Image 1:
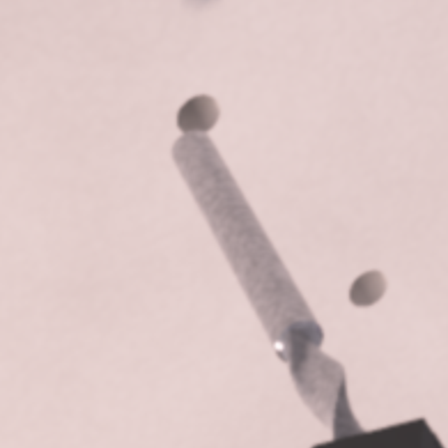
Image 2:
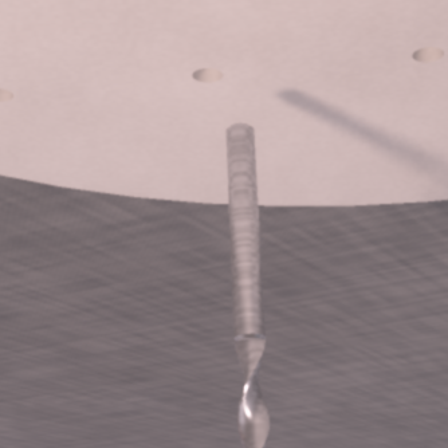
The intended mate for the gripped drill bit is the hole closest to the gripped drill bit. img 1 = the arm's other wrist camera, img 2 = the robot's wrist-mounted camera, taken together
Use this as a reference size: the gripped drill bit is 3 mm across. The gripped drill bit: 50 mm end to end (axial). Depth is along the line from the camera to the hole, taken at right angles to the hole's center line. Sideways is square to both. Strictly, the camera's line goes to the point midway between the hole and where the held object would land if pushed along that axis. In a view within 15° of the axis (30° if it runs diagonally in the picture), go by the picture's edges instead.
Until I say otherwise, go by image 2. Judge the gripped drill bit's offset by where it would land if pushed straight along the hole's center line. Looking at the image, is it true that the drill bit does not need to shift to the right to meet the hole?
Yes

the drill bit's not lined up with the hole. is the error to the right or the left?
to the right

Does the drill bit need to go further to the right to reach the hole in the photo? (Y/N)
N

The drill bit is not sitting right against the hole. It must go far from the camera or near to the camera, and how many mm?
Far from the camera, by 1.7 mm.

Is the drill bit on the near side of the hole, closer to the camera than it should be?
Yes

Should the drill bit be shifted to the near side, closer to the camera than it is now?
No

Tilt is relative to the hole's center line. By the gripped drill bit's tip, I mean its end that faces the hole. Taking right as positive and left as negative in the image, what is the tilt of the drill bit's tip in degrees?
-2°
